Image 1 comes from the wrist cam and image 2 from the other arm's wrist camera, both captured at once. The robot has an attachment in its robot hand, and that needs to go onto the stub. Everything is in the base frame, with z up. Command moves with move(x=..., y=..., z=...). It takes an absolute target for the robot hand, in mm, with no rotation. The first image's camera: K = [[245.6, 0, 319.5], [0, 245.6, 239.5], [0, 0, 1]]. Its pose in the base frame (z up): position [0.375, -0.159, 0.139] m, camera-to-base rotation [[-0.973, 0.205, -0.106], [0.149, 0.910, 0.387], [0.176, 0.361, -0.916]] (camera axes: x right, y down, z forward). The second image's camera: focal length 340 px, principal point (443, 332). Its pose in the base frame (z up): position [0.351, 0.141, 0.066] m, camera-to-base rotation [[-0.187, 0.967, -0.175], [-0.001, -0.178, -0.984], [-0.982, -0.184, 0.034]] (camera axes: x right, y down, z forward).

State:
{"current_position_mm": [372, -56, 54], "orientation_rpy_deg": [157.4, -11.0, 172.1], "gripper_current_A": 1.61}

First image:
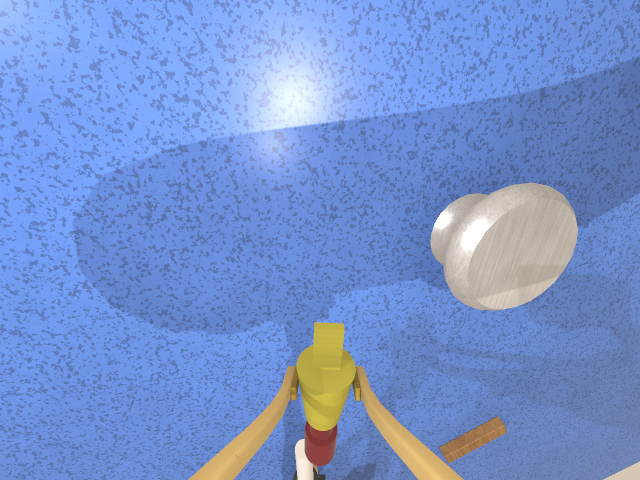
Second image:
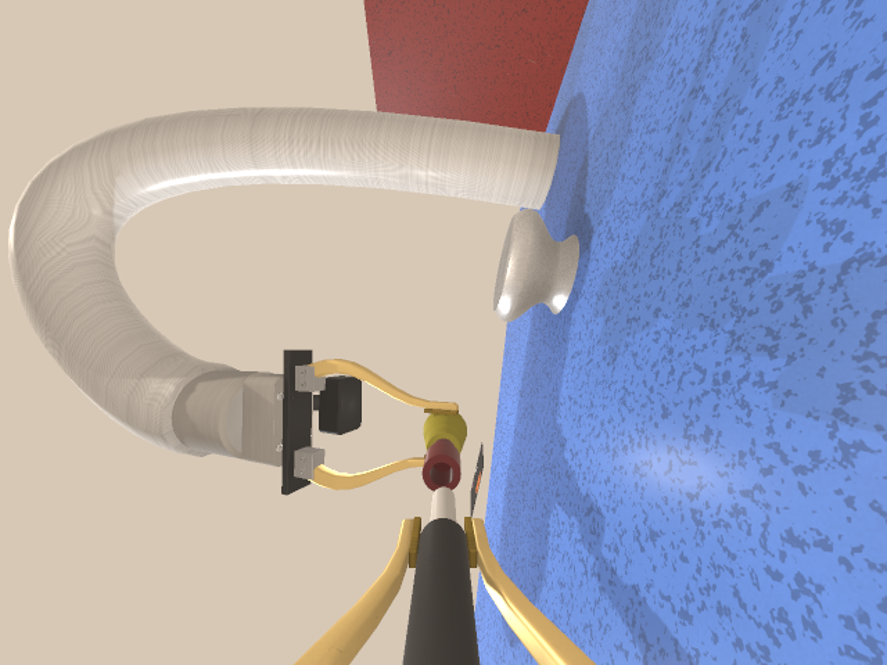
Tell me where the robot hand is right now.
[372, -56, 54]
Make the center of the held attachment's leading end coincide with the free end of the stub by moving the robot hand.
move(x=381, y=-54, z=51)
